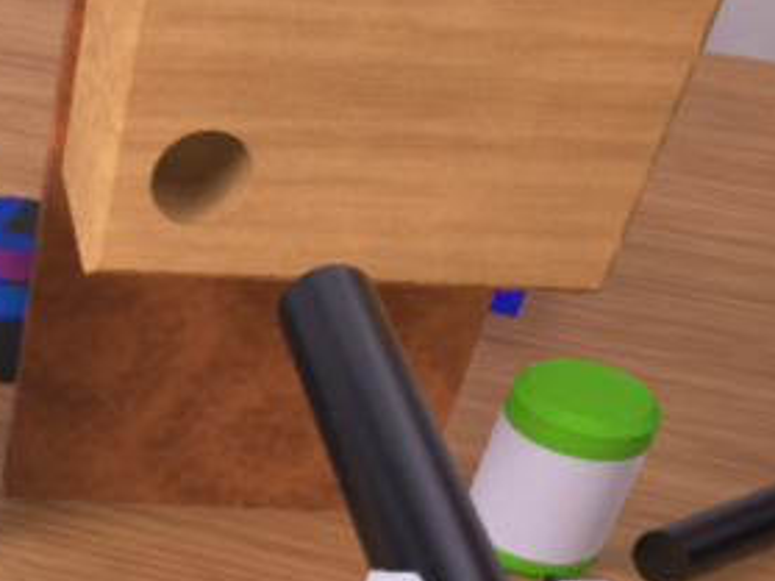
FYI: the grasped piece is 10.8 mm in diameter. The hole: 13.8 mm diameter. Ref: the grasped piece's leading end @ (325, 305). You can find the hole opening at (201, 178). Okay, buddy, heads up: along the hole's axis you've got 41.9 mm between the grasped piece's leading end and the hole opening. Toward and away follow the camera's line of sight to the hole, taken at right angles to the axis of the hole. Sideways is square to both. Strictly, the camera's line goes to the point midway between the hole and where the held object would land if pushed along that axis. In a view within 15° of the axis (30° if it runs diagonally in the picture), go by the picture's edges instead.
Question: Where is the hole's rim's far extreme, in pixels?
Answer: (219, 219)

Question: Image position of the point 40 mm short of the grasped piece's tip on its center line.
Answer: (425, 546)

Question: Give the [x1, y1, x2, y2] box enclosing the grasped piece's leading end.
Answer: [277, 264, 375, 344]

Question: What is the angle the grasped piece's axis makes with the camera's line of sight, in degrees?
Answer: 38°

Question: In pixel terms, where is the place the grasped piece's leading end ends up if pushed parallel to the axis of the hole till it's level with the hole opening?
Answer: (255, 152)

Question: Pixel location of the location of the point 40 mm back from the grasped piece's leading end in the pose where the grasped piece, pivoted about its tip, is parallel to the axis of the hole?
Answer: (423, 516)

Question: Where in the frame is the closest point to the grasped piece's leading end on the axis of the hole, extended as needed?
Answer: (261, 333)

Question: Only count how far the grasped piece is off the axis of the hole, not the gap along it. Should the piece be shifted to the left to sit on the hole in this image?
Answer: Yes

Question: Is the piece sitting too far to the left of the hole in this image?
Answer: No

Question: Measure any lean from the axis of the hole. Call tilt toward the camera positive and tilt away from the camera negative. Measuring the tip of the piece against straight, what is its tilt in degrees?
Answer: +5°

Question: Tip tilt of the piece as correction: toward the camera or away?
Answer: As correction, the tip should be tilted 5° away from the camera.

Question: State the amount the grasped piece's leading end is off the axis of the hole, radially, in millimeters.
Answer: 7.5 mm

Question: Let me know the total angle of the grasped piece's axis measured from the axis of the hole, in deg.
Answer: 6°
